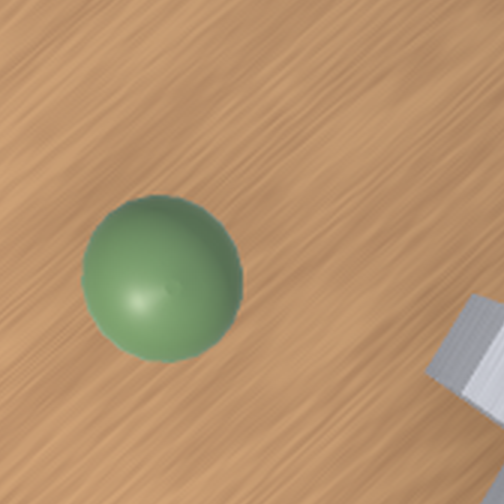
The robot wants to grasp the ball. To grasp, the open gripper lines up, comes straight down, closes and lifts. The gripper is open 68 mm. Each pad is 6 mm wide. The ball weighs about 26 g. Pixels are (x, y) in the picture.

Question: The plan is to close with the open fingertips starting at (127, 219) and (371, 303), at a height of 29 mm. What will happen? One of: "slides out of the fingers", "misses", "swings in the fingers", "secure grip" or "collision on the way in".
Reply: collision on the way in
